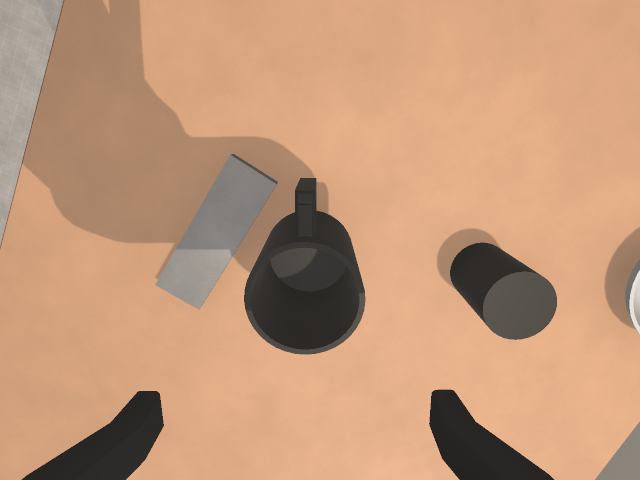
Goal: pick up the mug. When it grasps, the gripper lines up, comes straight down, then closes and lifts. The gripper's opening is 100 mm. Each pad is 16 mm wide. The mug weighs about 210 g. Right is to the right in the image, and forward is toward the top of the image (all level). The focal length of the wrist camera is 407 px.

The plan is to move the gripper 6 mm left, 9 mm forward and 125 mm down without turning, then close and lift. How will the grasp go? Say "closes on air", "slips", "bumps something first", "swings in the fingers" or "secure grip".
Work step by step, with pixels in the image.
Open fingertips: (223, 274) and (373, 273)
Their height above the table: 67 mm
Way in: clear.
The fingers overlap it by 31 mm from their tips.
Width at the pads: 70 mm
Once gripped, the pads press on it head-on.
Weight: about 210 g
Center of mass: (307, 261), 2 mm horizontally from the middle of where it's gripped
The pads can hold that.
Answer: secure grip

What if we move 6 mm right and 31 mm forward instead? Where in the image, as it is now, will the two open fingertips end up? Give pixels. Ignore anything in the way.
(169, 335) and (452, 333)

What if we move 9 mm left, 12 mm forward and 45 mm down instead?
(176, 324) and (387, 323)

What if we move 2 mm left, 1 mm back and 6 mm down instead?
(161, 403) and (420, 402)

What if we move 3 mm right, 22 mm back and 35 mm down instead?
(200, 401) and (413, 400)
